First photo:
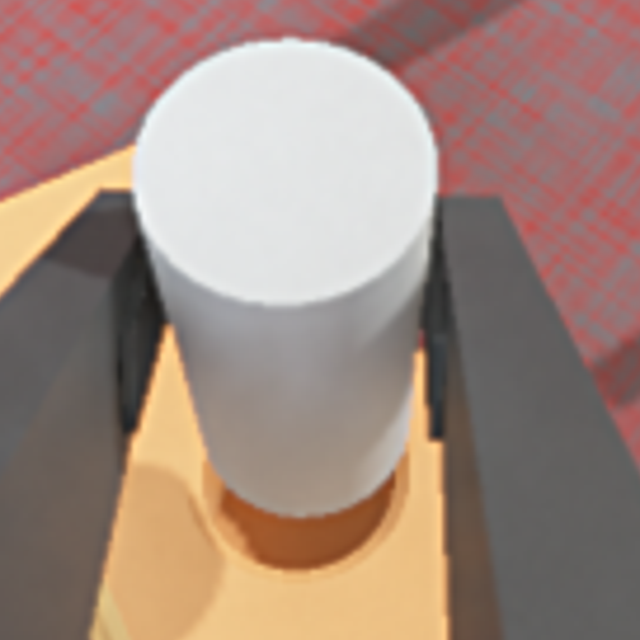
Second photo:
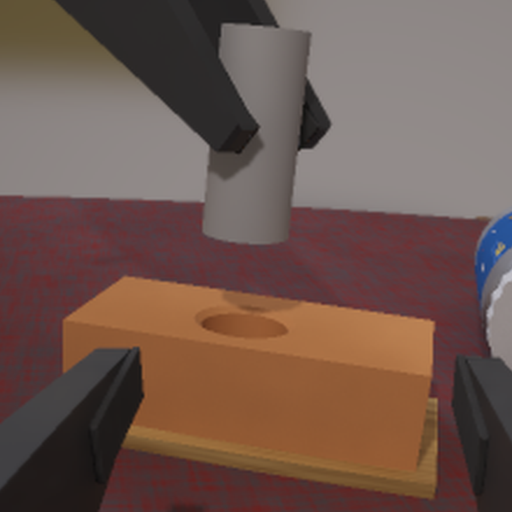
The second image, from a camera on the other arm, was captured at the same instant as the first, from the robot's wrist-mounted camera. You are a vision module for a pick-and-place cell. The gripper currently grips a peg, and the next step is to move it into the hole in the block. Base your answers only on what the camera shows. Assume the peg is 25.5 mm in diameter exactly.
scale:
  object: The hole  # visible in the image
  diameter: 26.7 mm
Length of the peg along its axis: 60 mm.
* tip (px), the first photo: (305, 412)
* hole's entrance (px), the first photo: (298, 470)
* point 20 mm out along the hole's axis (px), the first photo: (293, 420)
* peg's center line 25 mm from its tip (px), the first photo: (298, 330)
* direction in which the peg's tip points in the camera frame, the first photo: [-0.03, 0.48, 0.88]
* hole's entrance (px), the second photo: (244, 321)
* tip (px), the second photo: (245, 233)
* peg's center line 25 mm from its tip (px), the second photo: (253, 149)
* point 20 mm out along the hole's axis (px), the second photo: (250, 257)
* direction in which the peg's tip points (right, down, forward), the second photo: [-0.12, 0.94, 0.33]
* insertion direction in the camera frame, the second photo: [-0.12, 0.94, 0.33]
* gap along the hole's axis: 27 mm
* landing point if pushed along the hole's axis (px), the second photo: (237, 320)
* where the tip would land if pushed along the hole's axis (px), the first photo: (310, 481)

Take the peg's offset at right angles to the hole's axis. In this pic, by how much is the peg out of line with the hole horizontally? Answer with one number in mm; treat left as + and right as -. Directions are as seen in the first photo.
-2 mm

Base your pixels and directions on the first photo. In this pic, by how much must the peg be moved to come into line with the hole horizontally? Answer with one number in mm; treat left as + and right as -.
+2 mm

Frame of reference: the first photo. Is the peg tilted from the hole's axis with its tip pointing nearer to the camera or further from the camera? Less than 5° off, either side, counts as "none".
none
